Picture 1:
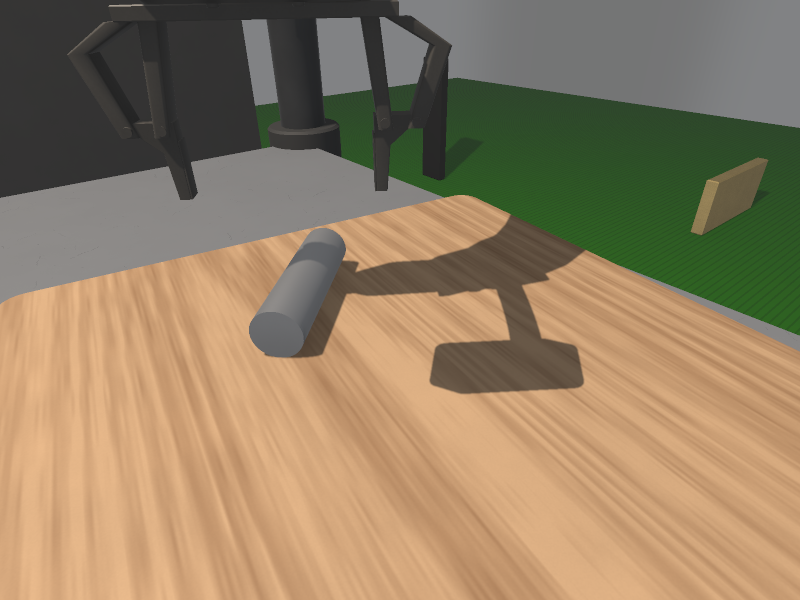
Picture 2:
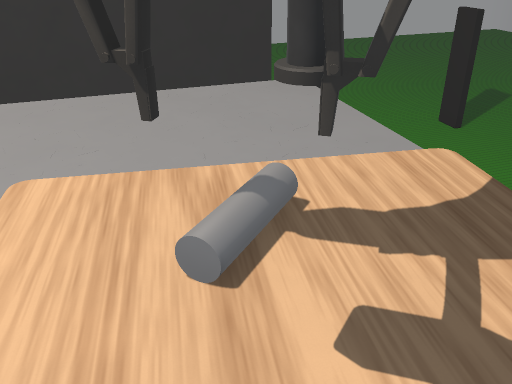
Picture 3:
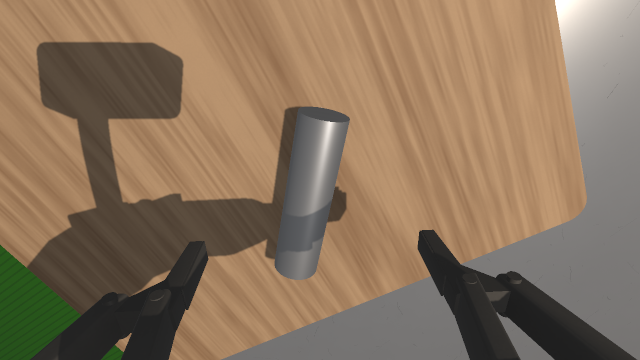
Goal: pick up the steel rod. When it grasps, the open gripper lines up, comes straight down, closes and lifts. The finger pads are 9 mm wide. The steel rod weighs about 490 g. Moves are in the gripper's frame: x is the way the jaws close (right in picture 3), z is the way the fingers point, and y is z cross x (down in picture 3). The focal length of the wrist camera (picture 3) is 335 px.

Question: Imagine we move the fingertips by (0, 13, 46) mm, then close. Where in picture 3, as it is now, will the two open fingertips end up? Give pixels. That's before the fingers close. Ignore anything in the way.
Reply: (232, 218) and (391, 210)

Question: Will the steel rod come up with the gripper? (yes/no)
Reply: no

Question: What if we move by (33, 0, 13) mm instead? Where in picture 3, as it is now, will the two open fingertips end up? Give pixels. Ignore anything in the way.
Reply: (286, 228) and (479, 219)

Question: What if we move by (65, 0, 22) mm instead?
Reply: (352, 215) and (534, 206)

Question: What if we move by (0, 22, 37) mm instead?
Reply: (231, 240) and (393, 232)

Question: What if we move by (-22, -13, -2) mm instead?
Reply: (142, 229) and (368, 218)

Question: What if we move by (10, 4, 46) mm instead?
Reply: (247, 203) and (409, 196)

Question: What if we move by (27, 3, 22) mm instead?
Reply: (275, 223) and (458, 214)

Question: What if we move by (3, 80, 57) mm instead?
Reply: (253, 294) and (385, 287)

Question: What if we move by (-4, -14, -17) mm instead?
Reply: (175, 248) and (424, 235)
